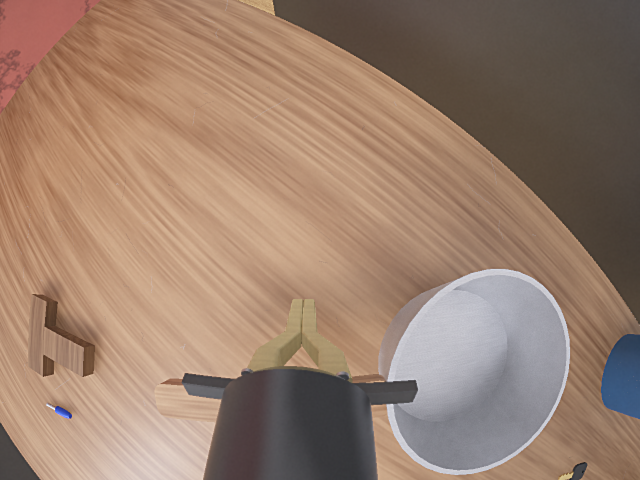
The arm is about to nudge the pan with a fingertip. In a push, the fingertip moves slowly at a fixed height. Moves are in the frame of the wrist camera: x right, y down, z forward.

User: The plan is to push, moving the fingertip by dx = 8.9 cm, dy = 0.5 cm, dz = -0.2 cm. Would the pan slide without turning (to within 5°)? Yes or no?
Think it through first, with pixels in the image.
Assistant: The push goes from [303, 307] to [464, 312].
In the image, it goes mostly right.
The center of mass is at [452, 367]. Projected to the push's height, it's at [477, 381].
The push's line passes above the center of mass.
Pushing right, above the center of mass, turns it clockwise.
Answer: No

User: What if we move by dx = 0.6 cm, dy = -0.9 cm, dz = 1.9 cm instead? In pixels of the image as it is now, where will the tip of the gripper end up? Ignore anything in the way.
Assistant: [316, 285]

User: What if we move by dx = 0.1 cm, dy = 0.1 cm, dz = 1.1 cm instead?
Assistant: [305, 304]

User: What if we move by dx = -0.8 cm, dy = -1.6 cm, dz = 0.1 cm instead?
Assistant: [289, 276]

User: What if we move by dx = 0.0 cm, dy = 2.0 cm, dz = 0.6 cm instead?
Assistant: [304, 339]

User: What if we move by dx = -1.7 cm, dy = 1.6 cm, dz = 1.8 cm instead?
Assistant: [277, 326]

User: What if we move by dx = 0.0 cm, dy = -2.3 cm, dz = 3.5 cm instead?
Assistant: [306, 259]

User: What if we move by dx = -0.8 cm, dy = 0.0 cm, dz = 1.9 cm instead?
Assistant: [291, 300]

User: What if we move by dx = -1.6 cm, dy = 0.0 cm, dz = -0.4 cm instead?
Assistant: [271, 309]
